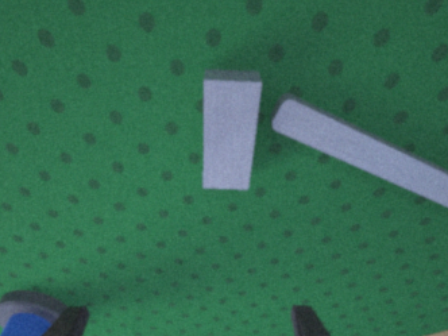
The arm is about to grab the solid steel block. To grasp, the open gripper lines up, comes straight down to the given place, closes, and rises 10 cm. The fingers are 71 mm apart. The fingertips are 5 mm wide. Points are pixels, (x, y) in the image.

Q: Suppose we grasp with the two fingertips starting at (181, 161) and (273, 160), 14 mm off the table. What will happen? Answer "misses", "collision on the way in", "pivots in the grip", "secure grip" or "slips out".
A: secure grip
